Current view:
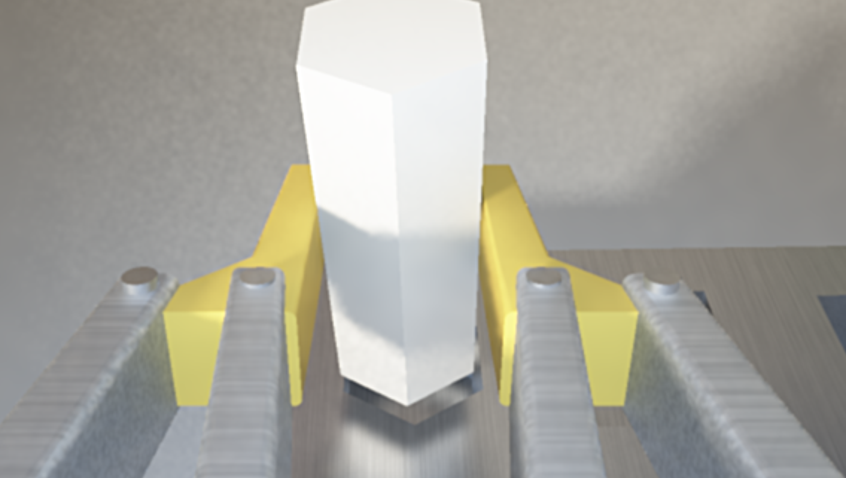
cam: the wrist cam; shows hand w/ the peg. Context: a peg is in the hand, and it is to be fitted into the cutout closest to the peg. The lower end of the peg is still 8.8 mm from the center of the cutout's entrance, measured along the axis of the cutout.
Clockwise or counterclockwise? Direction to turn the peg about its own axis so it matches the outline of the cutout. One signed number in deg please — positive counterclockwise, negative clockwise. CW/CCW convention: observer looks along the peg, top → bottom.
1
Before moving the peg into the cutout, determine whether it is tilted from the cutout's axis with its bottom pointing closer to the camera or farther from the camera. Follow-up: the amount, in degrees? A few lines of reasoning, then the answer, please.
If it were straight, the peg would be seen about 39° from end-on
It's seen about 37° from end-on
Its top leans 39 - 37 = 2° closer to the camera, so its bottom points farther from the camera
Answer: 2 degrees farther
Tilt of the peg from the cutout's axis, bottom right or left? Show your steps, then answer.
Bottom at [406, 342]
50 mm back along its center line: [397, 150]
If it were straight, that would be at [408, 145]
The difference has a component of 10.7 px left
At about 6.22 px/mm, that's 10.7 / 6.22 = 1.7 mm
Its top leans asin(1.7 / 50) = 2° that way, so its bottom points right
Answer: right
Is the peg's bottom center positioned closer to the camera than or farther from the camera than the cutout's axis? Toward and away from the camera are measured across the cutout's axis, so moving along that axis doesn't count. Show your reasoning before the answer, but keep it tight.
Bottom at [406, 342], cutout at [412, 358]
Gap along the axis ≈ 8.8 mm
Pushed straight in, it lands at [406, 369]
Its miss has a component of 11.1 px closer to the camera
Scale that way ≈ 3.84 px/mm
Offset = 11.1 / 3.84 = 2.9 mm
Answer: closer
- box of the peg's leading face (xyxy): [341, 289, 472, 401]
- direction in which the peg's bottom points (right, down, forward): [0.03, 0.72, 0.70]
